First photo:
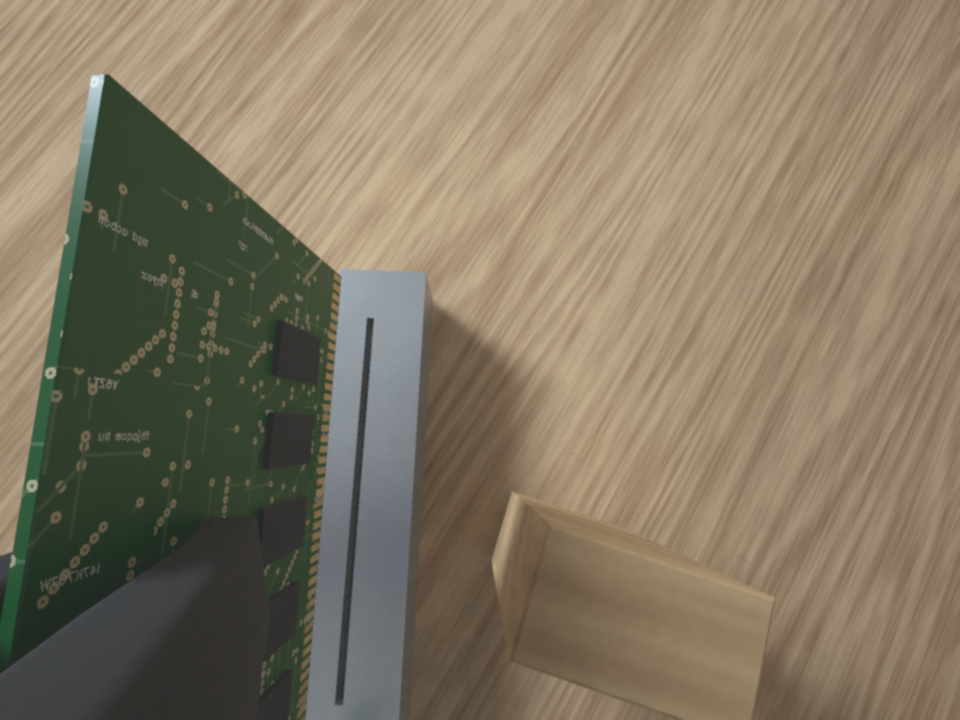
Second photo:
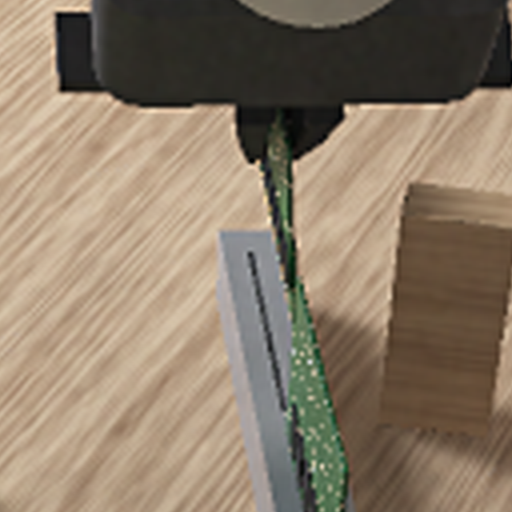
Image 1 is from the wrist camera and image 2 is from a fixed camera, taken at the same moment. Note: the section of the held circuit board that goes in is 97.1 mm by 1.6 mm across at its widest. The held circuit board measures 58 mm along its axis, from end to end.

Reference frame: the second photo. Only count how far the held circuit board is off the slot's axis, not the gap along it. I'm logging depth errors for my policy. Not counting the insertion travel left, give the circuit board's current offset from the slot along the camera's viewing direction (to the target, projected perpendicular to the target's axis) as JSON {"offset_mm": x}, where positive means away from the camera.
{"offset_mm": -1}
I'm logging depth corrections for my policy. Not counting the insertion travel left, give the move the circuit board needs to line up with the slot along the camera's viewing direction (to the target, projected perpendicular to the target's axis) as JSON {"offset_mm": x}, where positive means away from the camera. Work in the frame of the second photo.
{"offset_mm": 1}
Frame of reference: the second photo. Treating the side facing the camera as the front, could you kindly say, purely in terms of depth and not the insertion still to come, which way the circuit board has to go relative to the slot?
Toward the back
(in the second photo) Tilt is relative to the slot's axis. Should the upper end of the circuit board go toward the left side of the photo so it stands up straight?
No
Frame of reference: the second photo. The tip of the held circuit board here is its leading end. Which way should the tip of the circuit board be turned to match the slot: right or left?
Left
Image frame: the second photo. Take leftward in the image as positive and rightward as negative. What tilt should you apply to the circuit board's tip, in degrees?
5°
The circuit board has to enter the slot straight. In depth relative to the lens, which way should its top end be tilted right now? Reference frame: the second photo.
Away from the lens
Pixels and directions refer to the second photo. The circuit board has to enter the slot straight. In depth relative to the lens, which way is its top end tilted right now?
Toward the lens
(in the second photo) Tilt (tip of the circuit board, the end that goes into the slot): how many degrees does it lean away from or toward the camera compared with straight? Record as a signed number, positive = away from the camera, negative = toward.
4°
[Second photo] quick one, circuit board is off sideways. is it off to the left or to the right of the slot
to the right
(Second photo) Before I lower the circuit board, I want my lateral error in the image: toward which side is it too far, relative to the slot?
The right.
